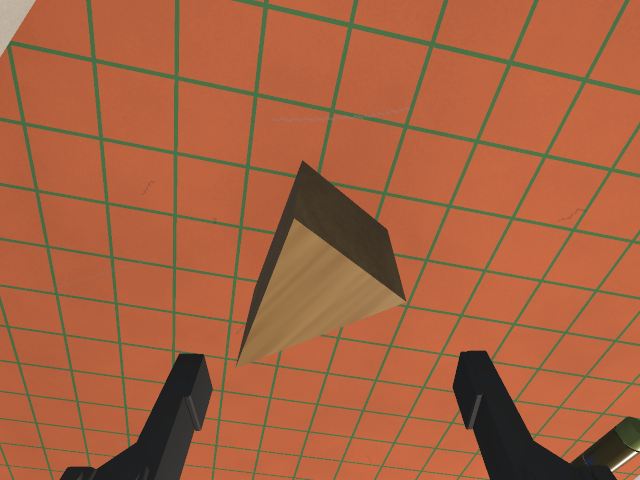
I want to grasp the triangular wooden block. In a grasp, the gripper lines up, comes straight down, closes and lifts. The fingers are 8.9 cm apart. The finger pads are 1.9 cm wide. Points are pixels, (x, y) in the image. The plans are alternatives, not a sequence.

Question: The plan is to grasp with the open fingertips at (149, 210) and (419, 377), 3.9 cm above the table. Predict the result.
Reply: A finger catches its edge, and pushes it aside.

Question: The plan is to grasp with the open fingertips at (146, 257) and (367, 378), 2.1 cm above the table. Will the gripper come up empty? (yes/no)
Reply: no

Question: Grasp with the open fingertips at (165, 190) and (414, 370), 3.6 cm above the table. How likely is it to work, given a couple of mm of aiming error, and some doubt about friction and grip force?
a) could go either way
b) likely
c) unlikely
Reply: a

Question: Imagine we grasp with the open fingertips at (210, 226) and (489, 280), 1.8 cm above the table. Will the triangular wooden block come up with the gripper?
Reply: Yes.

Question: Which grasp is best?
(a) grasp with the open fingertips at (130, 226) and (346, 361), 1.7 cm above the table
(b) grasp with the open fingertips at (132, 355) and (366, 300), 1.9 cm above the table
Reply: (a)

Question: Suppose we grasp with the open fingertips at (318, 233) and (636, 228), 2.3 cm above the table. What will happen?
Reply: A finger hits the triangular wooden block on the way in.
